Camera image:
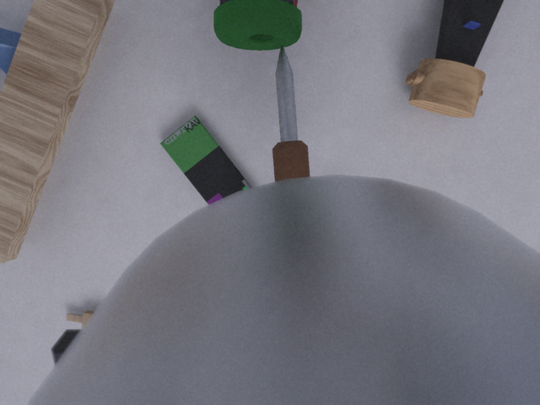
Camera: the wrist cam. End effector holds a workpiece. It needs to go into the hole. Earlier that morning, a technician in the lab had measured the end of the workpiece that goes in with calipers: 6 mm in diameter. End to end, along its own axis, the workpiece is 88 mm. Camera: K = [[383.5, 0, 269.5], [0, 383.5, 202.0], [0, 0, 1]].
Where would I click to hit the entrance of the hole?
[262, 39]
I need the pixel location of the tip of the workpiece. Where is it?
[282, 45]
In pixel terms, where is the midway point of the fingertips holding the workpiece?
[295, 226]
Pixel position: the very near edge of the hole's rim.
[261, 34]
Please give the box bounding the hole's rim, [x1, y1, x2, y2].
[250, 34, 273, 42]
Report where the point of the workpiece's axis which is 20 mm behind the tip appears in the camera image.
[286, 106]
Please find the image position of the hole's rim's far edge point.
[262, 42]
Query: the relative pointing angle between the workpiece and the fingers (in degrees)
76°
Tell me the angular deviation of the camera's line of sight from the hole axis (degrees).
72°
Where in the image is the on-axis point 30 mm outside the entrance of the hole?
[262, 129]
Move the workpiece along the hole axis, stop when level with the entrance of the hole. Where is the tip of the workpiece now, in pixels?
[282, 38]
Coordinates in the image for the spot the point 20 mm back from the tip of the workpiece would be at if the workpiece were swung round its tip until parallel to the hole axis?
[281, 106]
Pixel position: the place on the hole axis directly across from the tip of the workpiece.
[262, 46]
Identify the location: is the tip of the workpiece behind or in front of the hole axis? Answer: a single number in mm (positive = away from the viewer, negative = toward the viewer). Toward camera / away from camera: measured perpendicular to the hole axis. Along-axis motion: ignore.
-1.0
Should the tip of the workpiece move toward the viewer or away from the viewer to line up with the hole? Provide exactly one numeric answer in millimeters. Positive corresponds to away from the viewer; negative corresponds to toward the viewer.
1.0
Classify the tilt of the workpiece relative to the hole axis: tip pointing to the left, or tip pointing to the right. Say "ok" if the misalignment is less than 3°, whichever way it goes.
left
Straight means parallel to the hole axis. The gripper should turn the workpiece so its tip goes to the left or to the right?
So the tip goes to the right.
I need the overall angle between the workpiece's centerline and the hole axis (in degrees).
5°
